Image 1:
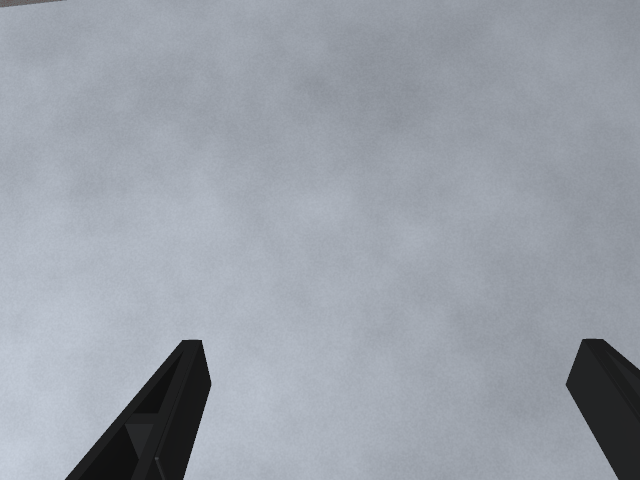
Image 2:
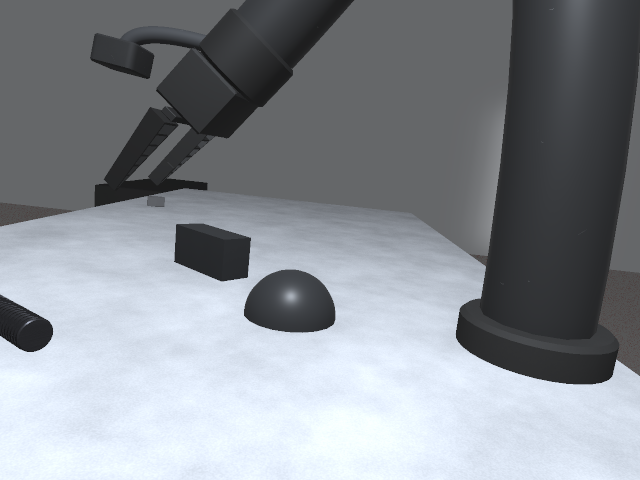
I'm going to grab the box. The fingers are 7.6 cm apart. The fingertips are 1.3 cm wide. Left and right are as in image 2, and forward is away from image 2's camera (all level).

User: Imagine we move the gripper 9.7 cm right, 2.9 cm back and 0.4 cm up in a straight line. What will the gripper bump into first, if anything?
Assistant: Nothing
